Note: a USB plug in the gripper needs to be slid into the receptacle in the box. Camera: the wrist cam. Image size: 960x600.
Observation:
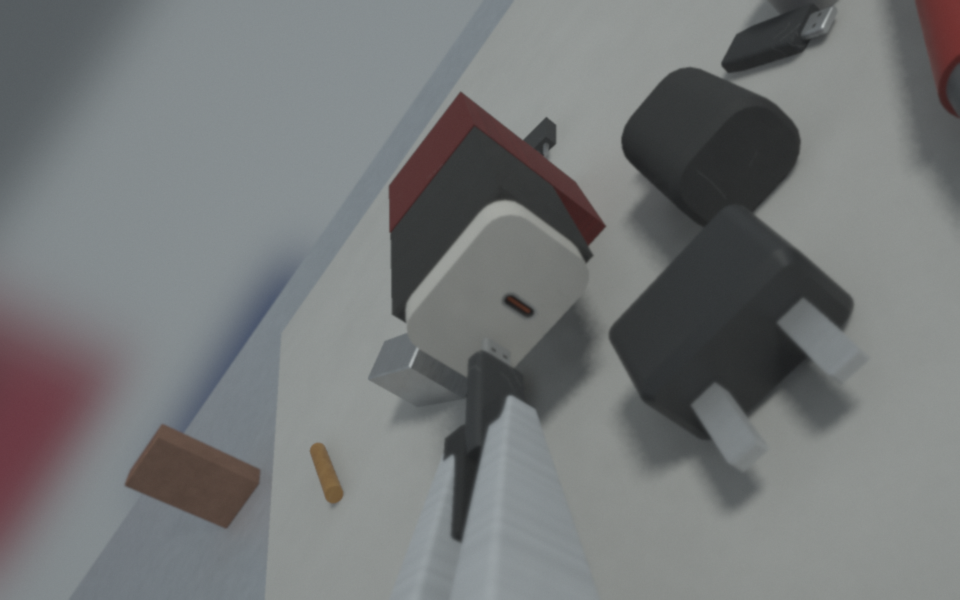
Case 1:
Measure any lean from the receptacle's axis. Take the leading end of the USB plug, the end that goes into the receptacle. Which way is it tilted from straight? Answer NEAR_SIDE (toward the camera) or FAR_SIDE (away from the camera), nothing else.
NEAR_SIDE
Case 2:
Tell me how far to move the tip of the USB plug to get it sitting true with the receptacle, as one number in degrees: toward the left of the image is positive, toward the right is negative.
10°
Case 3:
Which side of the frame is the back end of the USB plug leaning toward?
Left
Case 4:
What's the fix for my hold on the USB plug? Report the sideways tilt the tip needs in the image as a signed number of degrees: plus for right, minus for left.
-10°
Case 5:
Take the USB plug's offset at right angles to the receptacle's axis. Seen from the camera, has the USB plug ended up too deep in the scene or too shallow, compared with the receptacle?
Too deep
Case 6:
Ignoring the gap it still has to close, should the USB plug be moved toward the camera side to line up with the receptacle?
Yes
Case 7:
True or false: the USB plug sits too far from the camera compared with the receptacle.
True
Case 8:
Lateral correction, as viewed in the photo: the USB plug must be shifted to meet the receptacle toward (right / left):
Right
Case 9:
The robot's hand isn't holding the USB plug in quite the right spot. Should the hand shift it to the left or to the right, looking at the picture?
It should shift it to the right.
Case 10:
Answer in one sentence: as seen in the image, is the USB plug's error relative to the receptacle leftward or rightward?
Its error is leftward.
